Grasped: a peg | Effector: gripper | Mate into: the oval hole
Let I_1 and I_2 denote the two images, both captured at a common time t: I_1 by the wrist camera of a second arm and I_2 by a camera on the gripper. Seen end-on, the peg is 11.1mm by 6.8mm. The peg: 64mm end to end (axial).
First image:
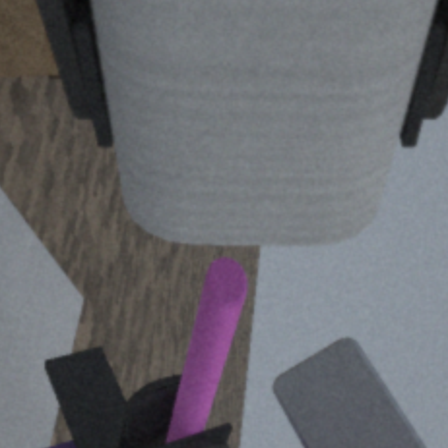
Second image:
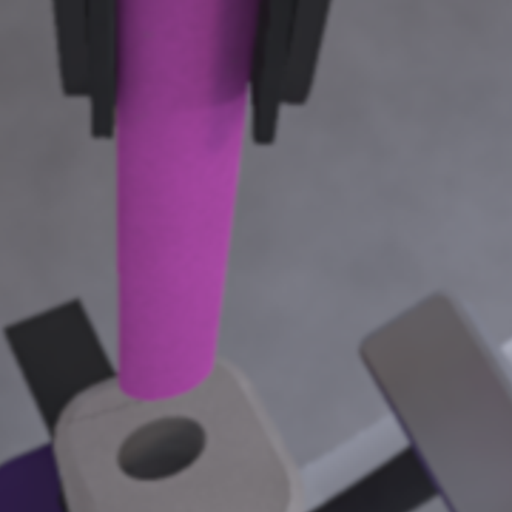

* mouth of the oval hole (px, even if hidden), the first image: (229, 164)
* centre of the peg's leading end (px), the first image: (227, 279)
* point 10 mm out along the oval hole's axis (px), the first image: (228, 217)
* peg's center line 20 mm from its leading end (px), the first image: (206, 354)
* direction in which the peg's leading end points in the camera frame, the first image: [0.20, -0.63, -0.75]
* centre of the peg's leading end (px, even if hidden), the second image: (166, 374)
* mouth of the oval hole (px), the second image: (161, 448)
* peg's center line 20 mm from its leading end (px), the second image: (173, 250)
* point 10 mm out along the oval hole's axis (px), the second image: (163, 420)
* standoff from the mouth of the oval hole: 24 mm
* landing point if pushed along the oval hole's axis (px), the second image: (162, 447)
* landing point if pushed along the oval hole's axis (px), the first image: (229, 164)
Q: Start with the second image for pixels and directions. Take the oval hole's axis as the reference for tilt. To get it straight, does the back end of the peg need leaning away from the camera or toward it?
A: Toward the camera
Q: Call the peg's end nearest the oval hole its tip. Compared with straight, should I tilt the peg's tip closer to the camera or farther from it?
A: Farther from the camera.
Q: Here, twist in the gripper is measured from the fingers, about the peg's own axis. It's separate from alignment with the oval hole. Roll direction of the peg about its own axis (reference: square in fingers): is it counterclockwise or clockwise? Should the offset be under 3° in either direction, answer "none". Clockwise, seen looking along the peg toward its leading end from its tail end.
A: counterclockwise
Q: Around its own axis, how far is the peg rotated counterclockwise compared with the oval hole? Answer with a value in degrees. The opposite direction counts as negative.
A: 0
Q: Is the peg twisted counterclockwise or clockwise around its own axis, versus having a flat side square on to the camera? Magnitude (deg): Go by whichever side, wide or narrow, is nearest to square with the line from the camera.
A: 28° counterclockwise
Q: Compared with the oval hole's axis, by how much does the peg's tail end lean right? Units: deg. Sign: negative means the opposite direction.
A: 0
